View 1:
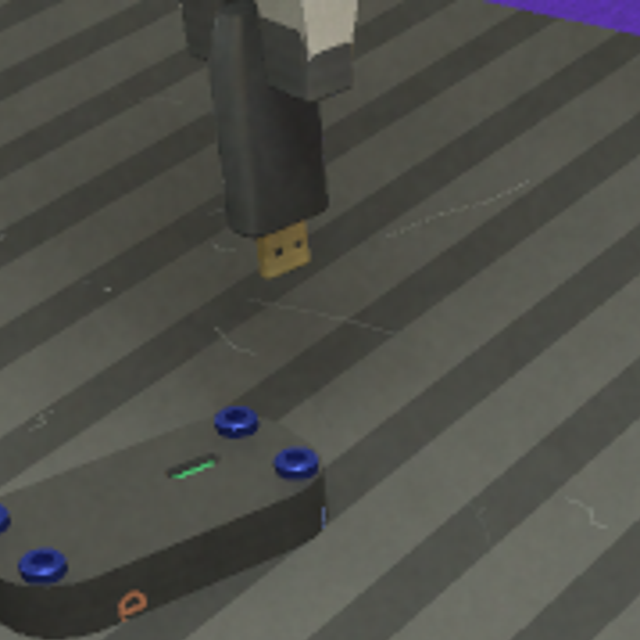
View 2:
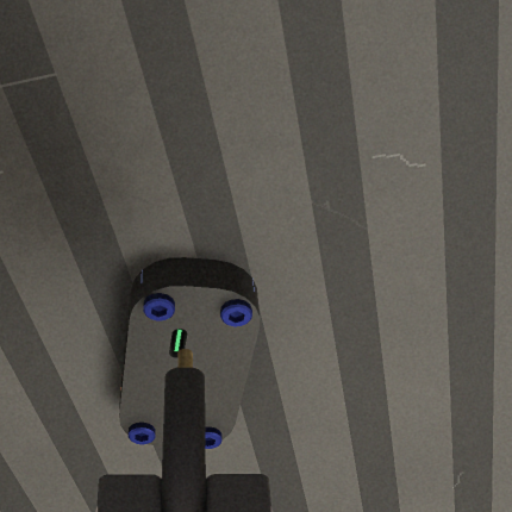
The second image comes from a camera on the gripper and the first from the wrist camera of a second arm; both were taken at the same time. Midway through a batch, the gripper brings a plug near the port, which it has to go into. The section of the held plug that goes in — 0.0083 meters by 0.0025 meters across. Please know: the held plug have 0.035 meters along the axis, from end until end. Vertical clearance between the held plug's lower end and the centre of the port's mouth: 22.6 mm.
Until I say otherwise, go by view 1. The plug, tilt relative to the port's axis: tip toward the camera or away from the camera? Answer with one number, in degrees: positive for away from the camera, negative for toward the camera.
-1
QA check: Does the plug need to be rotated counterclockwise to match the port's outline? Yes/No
No
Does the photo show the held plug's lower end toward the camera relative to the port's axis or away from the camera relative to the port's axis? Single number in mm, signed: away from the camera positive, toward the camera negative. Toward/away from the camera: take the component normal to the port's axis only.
10.6
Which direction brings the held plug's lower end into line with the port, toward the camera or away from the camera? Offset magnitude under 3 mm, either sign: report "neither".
Toward
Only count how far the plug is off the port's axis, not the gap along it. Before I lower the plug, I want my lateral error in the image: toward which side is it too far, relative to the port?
The right.
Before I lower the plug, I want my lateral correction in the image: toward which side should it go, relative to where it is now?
The left.
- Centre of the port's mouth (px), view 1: [192, 465]
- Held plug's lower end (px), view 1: [285, 268]
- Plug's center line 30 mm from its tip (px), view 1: [259, 40]
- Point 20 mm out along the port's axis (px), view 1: [172, 332]
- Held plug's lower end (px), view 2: [185, 364]
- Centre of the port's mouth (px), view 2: [178, 343]
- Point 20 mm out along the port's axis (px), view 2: [178, 421]
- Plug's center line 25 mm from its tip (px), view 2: [184, 487]
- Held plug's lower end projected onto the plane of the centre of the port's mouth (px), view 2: [184, 274]
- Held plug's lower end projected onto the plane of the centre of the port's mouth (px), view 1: [301, 418]
